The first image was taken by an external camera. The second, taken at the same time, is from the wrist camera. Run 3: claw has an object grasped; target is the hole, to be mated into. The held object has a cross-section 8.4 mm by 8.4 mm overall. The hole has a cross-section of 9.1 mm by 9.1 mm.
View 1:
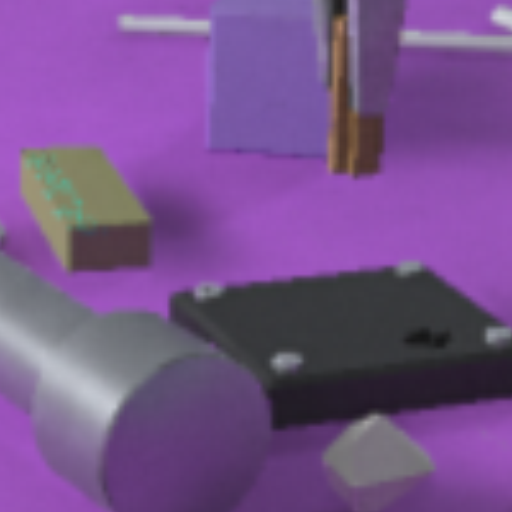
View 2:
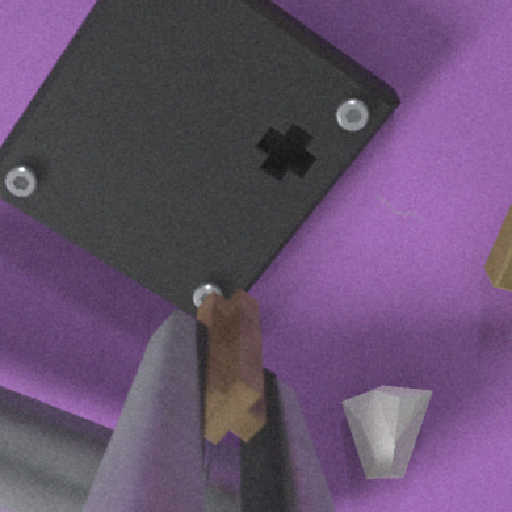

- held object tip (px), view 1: [354, 171]
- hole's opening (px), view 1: [430, 338]
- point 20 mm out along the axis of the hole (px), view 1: [435, 227]
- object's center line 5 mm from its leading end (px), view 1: [355, 142]
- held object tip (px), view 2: [229, 315]
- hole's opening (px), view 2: [287, 152]
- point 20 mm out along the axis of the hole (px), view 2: [294, 202]
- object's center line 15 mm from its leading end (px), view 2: [228, 368]
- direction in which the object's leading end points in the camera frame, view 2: [0.01, -0.35, 0.94]
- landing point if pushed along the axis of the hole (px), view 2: [229, 222]
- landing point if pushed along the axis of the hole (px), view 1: [347, 347]
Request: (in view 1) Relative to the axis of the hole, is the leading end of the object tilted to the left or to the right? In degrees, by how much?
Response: 1° left
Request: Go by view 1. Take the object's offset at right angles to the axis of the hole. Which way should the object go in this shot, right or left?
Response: It should go right.
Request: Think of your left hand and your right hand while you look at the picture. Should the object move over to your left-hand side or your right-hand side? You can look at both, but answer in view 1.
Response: It should move over to the right-hand side.
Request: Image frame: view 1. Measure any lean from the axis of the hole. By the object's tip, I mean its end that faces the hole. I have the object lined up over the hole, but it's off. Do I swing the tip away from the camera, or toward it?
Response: Away from the camera.
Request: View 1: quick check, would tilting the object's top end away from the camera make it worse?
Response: yes
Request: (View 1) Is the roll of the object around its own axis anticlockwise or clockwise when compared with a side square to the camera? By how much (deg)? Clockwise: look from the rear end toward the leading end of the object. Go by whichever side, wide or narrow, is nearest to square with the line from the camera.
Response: Can't tell exactly from this view: probably between 10° clockwise and 37° anticlockwise. I'd look again from closer, or from another side.
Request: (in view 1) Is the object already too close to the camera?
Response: Yes
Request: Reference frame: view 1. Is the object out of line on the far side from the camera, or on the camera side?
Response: On the camera side, 6.0 mm.
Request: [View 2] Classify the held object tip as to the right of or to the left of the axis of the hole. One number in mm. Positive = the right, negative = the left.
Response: -10.0
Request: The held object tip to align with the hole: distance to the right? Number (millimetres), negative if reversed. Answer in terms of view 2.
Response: +10.0
